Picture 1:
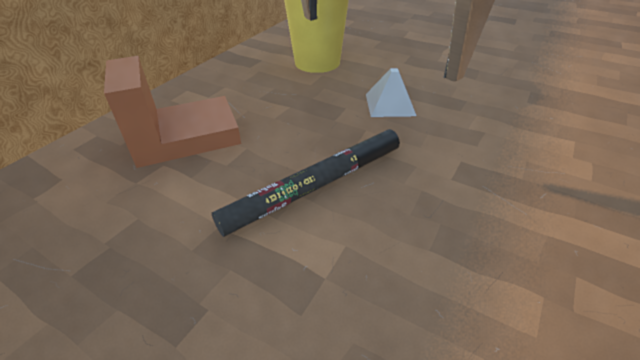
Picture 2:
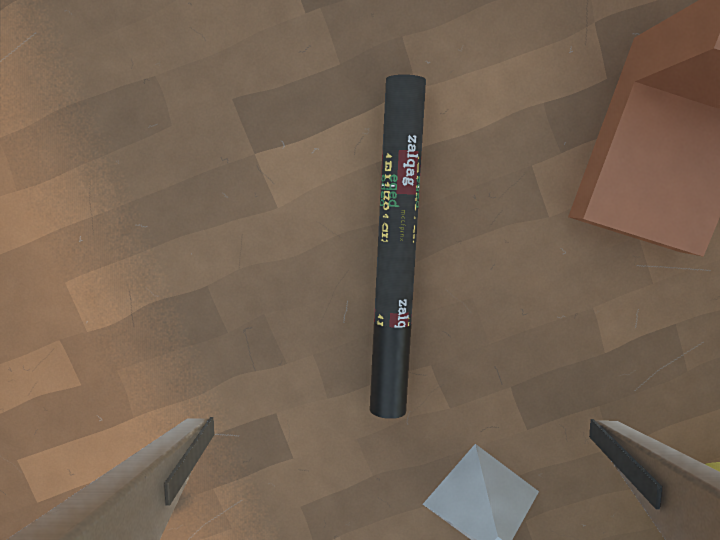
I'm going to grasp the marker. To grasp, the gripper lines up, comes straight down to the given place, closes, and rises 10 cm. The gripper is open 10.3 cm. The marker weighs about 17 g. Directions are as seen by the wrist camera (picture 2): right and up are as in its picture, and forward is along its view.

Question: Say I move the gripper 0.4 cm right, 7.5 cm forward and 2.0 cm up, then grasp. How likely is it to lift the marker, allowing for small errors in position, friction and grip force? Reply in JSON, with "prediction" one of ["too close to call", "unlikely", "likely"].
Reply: {"prediction": "too close to call"}

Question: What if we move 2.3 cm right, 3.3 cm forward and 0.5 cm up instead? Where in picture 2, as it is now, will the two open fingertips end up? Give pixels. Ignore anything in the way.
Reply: (309, 381) and (613, 383)

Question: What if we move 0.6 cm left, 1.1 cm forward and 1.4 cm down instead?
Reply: (206, 461) and (552, 463)

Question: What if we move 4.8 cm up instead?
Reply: (214, 250) and (589, 251)

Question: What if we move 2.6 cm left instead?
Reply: (119, 425) and (493, 427)

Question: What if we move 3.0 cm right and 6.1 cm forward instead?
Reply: (335, 377) and (595, 379)

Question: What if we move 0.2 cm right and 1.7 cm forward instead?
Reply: (235, 408) and (568, 410)
